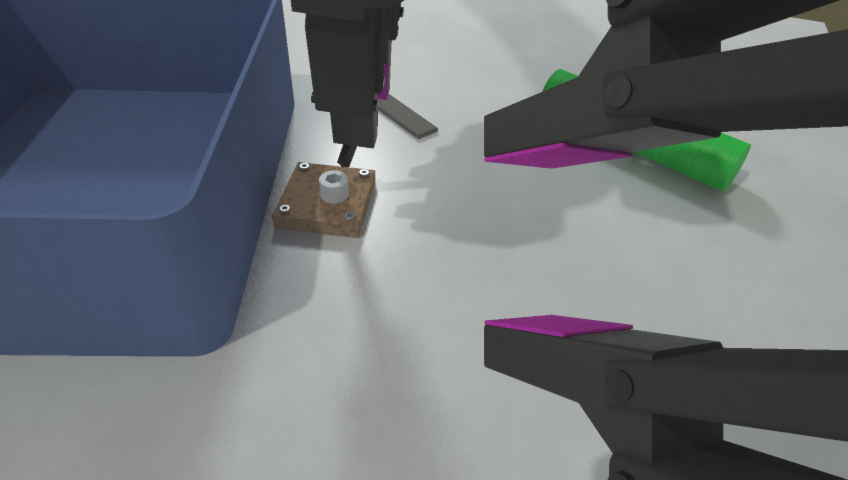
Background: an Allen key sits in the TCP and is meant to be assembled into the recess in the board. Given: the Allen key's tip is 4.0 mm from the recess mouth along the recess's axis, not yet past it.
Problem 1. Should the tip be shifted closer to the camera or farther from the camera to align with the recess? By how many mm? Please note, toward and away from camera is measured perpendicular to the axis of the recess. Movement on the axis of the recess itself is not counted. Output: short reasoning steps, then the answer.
Tip at (343, 162), recess at (333, 178)
Gap along the axis ≈ 4.0 mm
Pushed straight in, it lands at (344, 168)
Its miss has a component of 9.3 px farther from the camera
Scale that way ≈ 1.11 px/mm
Offset = 9.3 / 1.11 = 8.4 mm
Answer: 8.4 mm closer
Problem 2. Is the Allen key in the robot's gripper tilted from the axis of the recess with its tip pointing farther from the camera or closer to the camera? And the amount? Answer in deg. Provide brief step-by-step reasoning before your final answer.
Tip at (343, 162)
10 mm back along its center line: (348, 150)
If it were straight, that would be at (342, 146)
The difference has a component of 2.7 px closer to the camera
At about 1.08 px/mm, that's 2.7 / 1.08 = 2.5 mm
Its tail end leans asin(2.5 / 10) = 14° that way, so its tip points farther from the camera
Answer: 14° farther
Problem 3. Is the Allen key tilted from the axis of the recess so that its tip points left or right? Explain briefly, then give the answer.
Tip at (343, 162)
10 mm back along its center line: (348, 150)
If it were straight, that would be at (342, 146)
The difference has a component of 5.1 px right
At about 1.92 px/mm, that's 5.1 / 1.92 = 2.7 mm
Its tail end leans asin(2.7 / 10) = 16° that way, so its tip points left
Answer: Left
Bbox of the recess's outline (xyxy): [325, 173, 341, 183]
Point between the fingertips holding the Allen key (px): (362, 114)
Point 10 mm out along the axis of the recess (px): (332, 163)
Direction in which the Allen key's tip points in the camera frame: [-0.34, 0.54, 0.77]
